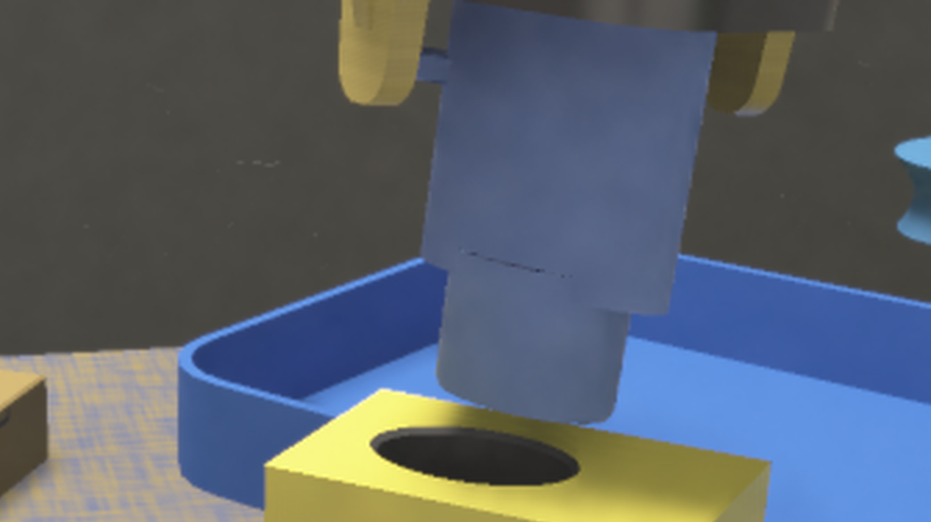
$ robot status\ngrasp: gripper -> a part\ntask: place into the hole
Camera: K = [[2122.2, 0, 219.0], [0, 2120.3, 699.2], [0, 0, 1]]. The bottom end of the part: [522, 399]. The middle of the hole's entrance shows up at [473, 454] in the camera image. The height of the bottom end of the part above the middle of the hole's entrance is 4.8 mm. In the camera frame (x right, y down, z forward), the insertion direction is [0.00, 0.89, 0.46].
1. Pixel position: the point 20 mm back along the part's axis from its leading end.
[546, 238]
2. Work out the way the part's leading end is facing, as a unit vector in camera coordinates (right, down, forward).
[-0.09, 0.92, 0.39]
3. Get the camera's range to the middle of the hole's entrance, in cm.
26.4 cm
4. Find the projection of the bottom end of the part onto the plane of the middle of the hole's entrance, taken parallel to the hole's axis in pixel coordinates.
[519, 435]
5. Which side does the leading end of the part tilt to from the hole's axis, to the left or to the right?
left
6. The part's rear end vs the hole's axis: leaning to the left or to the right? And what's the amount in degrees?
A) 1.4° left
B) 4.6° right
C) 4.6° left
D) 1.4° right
B
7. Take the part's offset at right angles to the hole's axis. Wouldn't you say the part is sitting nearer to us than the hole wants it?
No
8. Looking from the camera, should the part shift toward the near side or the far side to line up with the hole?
Near side
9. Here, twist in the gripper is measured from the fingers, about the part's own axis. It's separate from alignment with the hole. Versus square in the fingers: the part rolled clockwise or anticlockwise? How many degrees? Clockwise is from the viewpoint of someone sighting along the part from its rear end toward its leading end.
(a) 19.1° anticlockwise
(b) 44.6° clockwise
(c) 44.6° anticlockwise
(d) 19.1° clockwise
a
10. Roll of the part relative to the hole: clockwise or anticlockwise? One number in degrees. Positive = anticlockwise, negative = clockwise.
-13.1
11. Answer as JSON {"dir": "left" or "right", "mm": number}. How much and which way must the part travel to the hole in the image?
{"dir": "left", "mm": 6}
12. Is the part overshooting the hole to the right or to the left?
right
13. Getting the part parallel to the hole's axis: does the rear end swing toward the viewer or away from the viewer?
toward
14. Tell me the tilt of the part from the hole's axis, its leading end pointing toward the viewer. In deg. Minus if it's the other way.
+5.3
